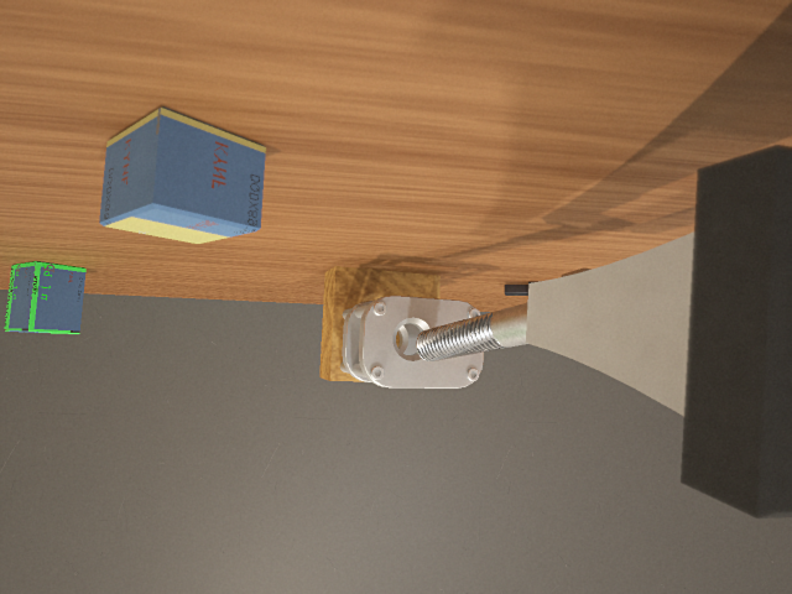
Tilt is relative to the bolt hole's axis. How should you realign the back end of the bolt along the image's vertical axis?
Tilt it down
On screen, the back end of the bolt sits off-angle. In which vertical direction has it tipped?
Up
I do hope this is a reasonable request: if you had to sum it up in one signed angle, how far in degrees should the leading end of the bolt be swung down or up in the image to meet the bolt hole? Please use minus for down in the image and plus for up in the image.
+9°
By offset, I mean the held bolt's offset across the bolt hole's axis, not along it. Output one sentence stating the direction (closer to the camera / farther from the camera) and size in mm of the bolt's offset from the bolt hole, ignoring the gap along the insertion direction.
The bolt is 3.4 mm farther from the camera.
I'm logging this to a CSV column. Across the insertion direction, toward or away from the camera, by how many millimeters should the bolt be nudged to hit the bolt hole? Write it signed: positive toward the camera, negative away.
3.4
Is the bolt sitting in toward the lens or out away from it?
out
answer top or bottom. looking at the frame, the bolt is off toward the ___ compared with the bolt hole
bottom
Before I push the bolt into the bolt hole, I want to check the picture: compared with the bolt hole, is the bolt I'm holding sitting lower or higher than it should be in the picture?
lower
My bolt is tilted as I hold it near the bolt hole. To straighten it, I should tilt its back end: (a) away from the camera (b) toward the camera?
b
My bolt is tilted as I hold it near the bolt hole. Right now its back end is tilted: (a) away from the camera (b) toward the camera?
a
